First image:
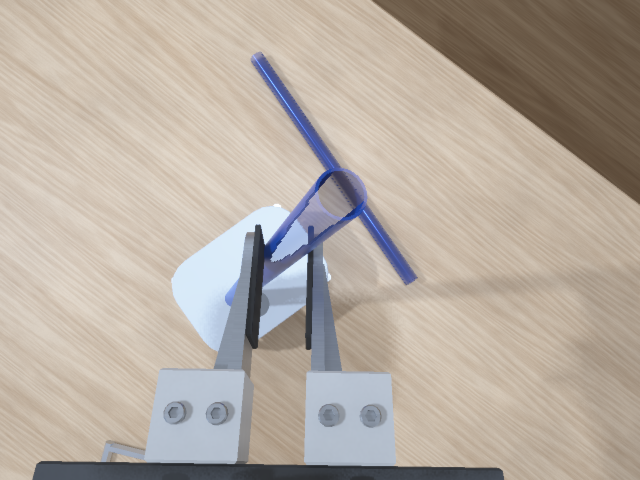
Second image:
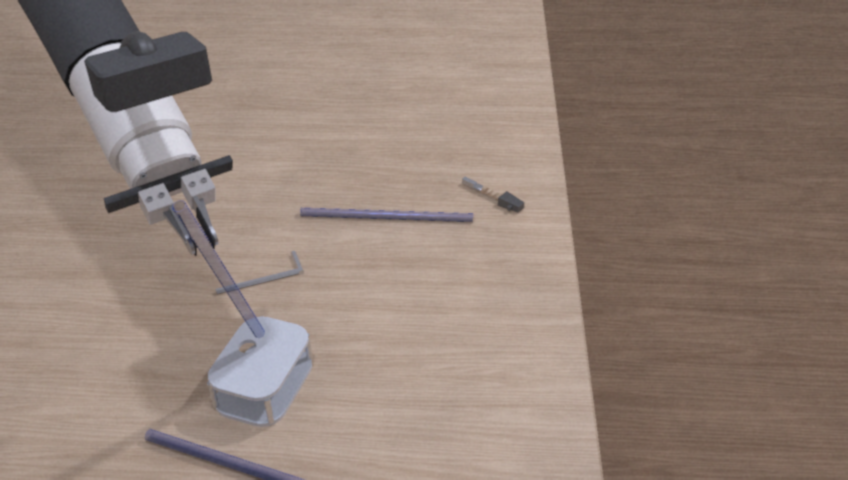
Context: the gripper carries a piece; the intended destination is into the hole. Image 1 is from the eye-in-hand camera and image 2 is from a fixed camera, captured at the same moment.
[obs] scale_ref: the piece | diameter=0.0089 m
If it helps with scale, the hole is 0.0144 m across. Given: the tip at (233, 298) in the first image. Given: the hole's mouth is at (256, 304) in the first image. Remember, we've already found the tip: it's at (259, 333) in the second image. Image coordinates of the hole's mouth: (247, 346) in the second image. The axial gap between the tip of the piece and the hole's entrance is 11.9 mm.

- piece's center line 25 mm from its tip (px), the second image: (249, 317)
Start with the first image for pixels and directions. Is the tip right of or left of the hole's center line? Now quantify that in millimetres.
10.1 mm left
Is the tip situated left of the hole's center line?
yes
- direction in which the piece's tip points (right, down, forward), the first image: [-0.28, 0.22, 0.93]
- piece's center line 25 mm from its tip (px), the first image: (239, 292)
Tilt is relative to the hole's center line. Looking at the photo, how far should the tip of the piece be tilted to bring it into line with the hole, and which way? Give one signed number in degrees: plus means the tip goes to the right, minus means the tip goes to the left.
16°
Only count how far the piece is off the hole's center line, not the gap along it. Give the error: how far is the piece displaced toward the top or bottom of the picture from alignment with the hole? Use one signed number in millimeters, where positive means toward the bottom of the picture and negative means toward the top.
-4.2 mm
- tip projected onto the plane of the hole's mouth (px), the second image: (261, 343)
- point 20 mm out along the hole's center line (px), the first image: (250, 308)
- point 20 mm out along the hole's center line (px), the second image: (243, 328)
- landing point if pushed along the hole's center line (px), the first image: (237, 296)
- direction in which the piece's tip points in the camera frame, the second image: [0.13, 0.55, 0.83]
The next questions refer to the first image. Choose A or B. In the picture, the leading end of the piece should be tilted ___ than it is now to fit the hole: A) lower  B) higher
B
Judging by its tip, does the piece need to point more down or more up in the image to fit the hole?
up
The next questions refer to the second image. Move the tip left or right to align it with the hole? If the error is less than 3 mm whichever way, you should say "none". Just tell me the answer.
left
